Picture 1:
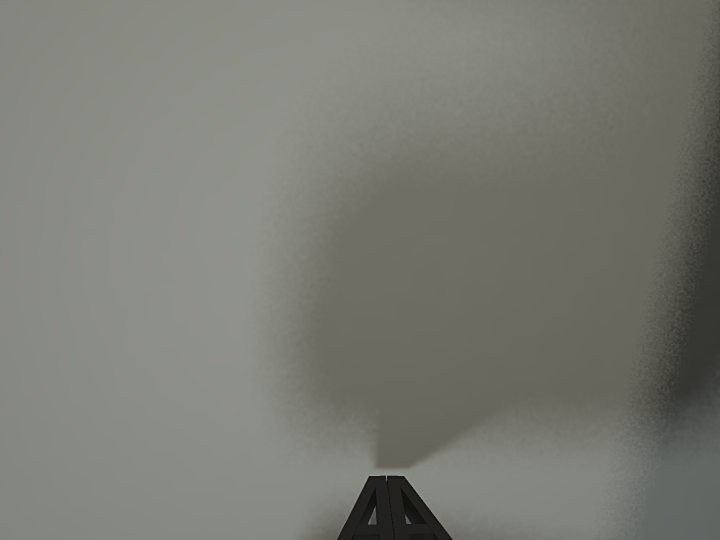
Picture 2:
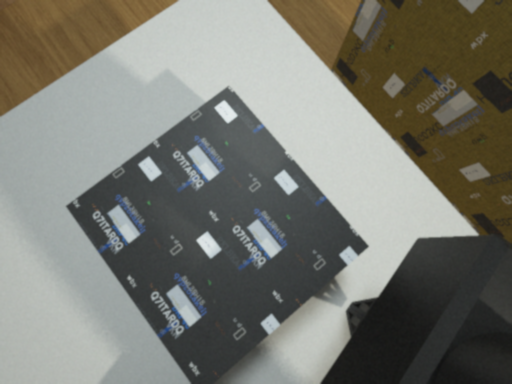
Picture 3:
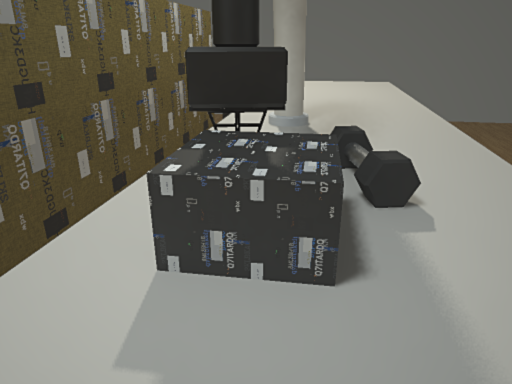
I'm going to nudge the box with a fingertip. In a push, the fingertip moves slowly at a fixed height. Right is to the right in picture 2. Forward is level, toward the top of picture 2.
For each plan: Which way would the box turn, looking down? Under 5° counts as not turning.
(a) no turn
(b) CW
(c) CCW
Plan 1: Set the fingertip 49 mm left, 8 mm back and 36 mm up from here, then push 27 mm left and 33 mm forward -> a
